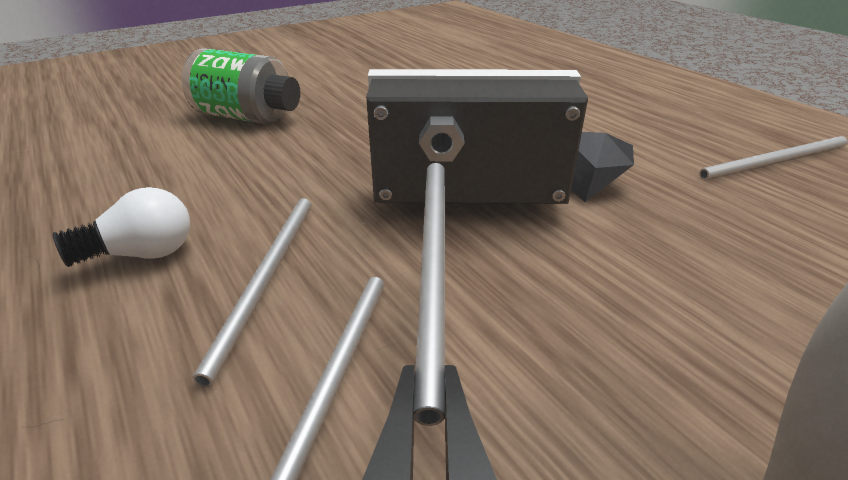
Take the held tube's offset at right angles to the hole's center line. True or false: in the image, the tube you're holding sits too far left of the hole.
True
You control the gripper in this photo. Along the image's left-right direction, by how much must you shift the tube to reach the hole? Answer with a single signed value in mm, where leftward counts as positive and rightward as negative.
-2 mm
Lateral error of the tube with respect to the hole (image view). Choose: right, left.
Left
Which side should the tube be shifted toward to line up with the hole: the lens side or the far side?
the lens side
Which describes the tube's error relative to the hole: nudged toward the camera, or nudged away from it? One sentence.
It's nudged away from the camera.
